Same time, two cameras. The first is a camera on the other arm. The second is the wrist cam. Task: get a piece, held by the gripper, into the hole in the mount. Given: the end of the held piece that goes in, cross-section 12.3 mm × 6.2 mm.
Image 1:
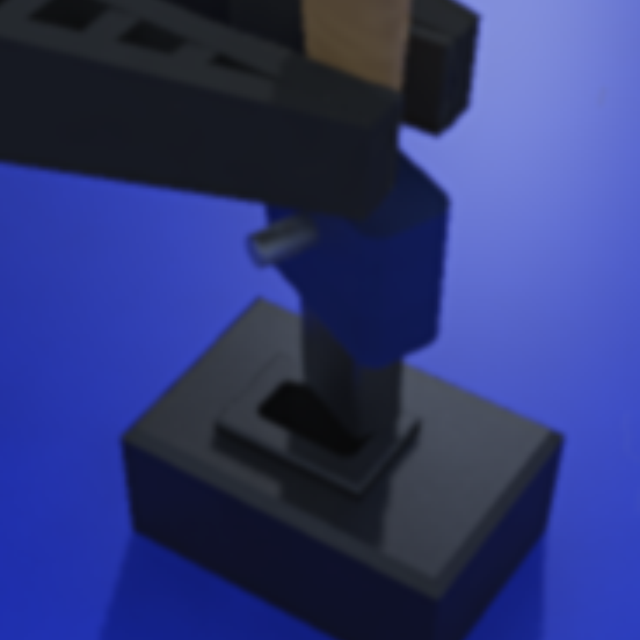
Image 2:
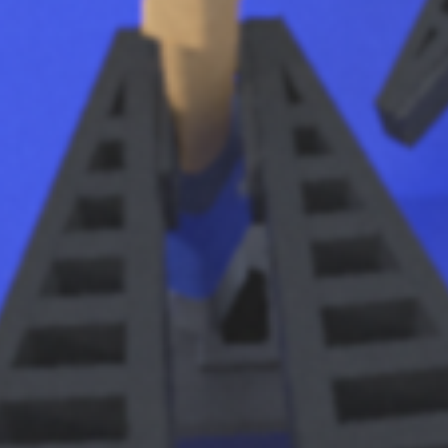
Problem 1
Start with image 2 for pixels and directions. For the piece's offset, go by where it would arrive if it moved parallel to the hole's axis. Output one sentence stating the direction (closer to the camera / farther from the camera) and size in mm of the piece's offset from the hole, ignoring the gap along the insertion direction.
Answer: The piece is 1.4 mm farther from the camera.

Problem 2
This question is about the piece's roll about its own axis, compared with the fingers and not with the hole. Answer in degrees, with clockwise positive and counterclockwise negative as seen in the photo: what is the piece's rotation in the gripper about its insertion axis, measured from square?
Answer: +27.0°

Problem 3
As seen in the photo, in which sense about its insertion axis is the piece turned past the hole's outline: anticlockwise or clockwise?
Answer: clockwise

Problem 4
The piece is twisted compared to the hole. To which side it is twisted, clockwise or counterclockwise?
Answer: Clockwise

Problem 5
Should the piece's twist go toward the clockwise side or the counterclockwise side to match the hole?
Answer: counterclockwise

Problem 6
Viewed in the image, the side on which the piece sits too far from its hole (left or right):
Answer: Left

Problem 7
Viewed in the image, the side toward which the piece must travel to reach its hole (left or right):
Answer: Right

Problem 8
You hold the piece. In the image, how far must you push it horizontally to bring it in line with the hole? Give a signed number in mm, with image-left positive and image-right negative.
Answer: -4.5 mm
